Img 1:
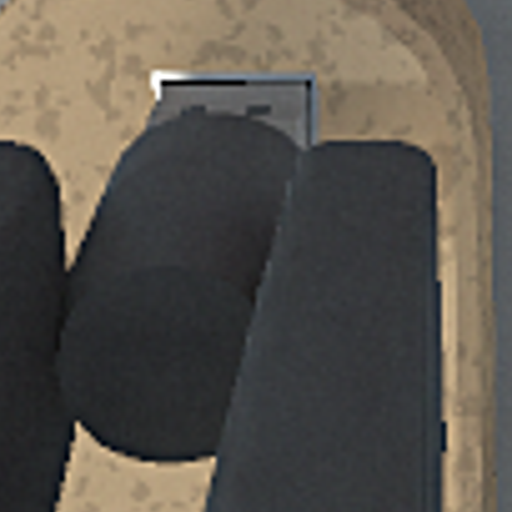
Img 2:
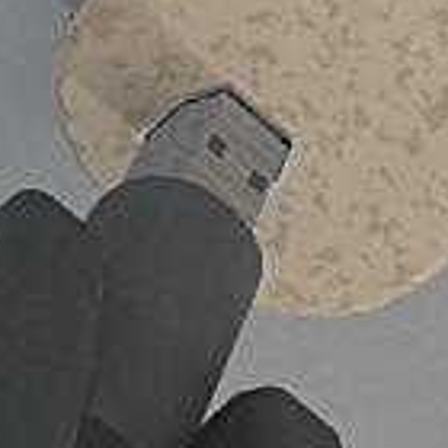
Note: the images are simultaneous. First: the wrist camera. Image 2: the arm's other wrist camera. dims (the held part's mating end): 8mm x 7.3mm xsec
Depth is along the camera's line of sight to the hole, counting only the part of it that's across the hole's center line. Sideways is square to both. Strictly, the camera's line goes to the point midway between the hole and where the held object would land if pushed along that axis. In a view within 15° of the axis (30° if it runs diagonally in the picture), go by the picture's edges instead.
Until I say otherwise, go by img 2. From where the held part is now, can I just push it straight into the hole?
Yes. It's lined up and straight, so push it straight in.
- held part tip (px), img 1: (237,145)
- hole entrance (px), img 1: (238,145)
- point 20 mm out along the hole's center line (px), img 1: (186,258)
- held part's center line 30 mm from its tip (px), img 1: (179,328)
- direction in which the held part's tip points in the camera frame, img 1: [-0.04, -0.25, 0.97]
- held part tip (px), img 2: (222,149)
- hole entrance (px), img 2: (224,146)
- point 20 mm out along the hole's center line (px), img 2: (150,326)
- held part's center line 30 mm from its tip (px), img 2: (92,422)
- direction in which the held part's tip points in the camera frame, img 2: [0.16, -0.53, 0.83]
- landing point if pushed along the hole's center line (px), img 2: (223,146)
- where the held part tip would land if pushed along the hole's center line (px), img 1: (238,144)
